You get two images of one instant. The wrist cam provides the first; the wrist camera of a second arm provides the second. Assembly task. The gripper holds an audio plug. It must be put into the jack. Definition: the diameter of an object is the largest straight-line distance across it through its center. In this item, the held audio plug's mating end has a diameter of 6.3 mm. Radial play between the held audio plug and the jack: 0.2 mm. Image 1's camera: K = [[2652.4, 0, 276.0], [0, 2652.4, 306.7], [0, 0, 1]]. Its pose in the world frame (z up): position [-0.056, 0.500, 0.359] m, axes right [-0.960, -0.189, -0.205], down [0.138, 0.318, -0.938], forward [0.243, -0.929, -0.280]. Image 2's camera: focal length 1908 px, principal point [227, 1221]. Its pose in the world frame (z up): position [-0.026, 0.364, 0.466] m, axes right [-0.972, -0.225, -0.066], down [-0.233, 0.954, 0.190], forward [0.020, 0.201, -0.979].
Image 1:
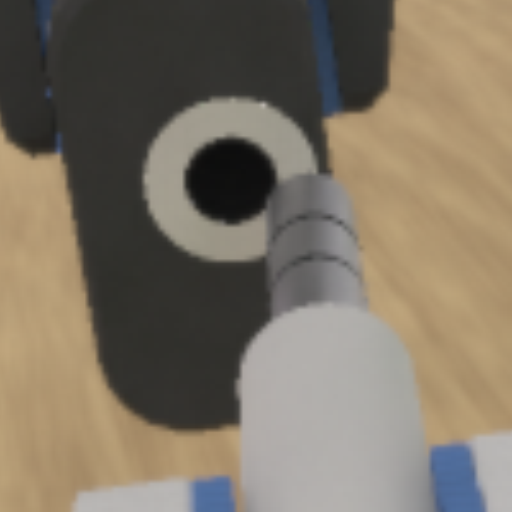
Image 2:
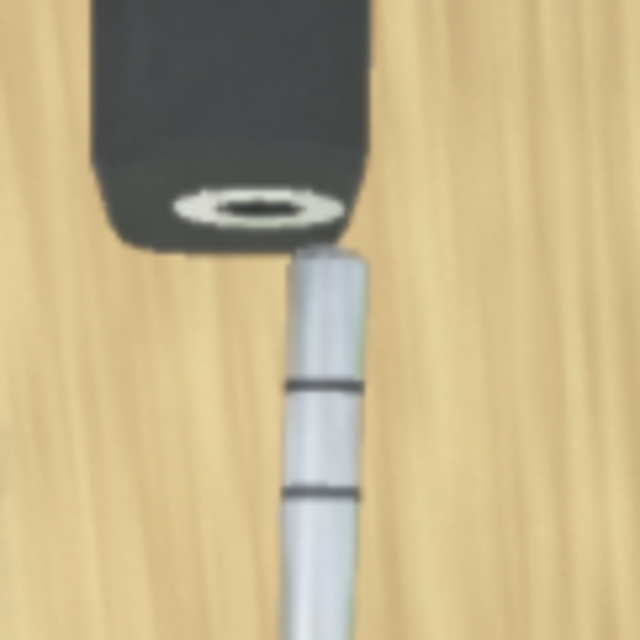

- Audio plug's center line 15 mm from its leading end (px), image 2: [321, 467]
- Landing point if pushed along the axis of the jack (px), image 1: [307, 198]
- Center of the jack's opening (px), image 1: [231, 180]
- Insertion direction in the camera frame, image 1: [-0.04, -0.38, 0.92]

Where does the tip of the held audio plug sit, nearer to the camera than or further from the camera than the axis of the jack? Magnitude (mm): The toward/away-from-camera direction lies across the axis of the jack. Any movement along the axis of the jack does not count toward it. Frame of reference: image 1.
Further, 1.9 mm

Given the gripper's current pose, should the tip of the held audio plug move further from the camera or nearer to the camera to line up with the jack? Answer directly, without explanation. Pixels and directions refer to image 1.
Nearer
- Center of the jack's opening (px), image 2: [259, 208]

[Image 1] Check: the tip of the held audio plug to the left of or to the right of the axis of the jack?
Right

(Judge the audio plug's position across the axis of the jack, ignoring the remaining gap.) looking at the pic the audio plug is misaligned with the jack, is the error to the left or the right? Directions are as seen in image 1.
to the right
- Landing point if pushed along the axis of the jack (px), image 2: [329, 215]

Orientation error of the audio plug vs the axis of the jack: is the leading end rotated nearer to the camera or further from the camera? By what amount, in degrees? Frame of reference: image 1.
0 degrees
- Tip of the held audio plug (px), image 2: [328, 251]

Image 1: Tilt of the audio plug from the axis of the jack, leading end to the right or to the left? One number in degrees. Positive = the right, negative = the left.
+1
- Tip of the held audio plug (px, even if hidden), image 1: [309, 210]
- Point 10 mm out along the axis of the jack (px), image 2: [257, 357]
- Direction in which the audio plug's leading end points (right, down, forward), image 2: [0.02, -0.95, -0.30]

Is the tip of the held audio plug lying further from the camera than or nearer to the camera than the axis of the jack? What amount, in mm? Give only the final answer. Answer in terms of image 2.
Further, 2.3 mm

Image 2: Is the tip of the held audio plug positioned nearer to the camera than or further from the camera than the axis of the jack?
Further
